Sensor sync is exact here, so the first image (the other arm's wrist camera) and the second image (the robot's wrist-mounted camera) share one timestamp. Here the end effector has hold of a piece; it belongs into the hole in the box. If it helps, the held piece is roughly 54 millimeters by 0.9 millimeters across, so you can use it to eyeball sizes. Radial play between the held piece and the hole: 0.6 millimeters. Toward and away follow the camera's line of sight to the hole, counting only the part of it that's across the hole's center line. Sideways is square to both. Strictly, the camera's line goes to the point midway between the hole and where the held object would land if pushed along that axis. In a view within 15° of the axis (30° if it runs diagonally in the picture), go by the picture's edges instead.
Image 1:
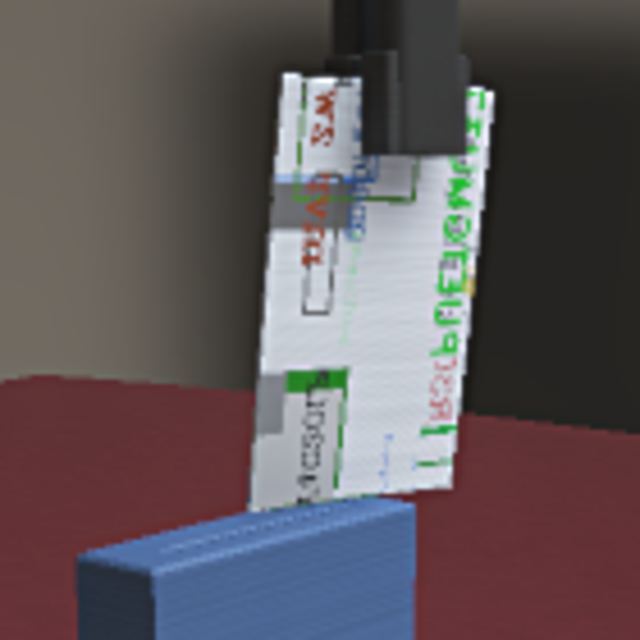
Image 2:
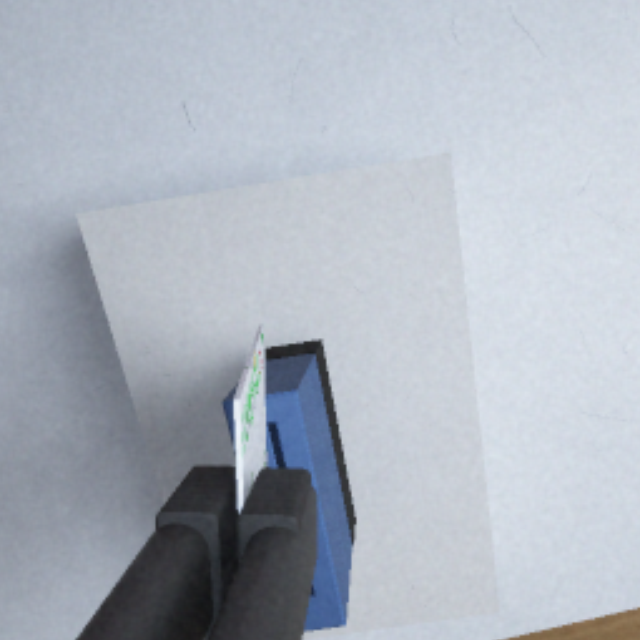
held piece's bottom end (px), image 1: [353, 498]
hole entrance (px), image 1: [269, 524]
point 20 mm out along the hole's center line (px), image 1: [268, 423]
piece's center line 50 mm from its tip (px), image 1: [376, 260]
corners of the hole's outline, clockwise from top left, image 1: [165, 549], [354, 502], [362, 503], [173, 550]
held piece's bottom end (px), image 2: [264, 424]
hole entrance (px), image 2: [291, 514]
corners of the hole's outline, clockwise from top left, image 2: [267, 424], [274, 423], [313, 596], [306, 597]
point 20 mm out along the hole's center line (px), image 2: [282, 546]
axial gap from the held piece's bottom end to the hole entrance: 0.7 mm
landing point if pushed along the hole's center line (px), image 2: [264, 424]
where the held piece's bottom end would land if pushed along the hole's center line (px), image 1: [353, 501]

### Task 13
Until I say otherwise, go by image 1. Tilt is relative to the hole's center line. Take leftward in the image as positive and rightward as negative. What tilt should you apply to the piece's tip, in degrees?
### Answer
-5°

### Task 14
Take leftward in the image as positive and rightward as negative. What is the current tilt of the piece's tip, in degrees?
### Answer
5°

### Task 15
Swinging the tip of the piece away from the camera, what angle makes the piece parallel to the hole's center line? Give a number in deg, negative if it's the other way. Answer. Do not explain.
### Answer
-5

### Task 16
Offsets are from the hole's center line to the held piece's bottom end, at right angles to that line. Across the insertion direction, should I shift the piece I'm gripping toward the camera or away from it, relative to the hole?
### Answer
I should shift it toward the camera.

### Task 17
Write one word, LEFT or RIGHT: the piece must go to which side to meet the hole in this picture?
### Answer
LEFT

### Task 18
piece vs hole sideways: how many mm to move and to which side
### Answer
16.8 mm, left

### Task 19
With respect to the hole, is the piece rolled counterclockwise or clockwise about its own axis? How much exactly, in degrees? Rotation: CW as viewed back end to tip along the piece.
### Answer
clockwise, 11 degrees

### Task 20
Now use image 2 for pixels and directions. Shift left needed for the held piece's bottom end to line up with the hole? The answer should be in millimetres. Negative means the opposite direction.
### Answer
-16.2

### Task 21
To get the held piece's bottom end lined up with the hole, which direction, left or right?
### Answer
right

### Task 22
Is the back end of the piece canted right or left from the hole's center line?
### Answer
right

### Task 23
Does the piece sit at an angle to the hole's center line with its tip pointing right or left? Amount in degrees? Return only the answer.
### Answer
left, 6 degrees
